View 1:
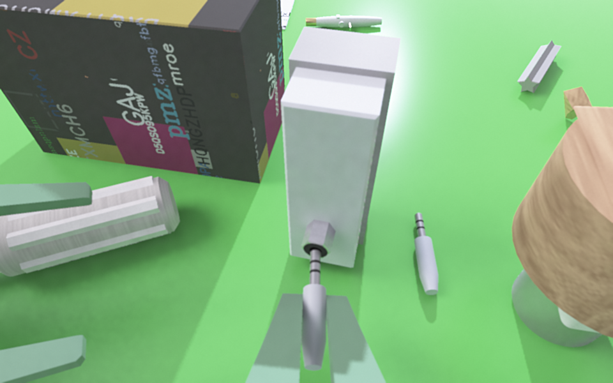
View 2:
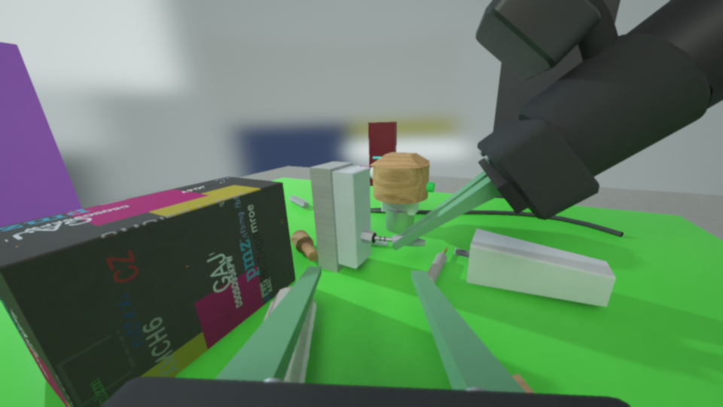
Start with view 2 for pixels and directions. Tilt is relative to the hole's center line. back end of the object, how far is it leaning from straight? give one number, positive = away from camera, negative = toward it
+9°

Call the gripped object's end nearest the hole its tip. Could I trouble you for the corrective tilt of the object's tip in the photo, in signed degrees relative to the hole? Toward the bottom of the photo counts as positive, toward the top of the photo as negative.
-6°

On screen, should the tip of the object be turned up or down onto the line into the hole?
up
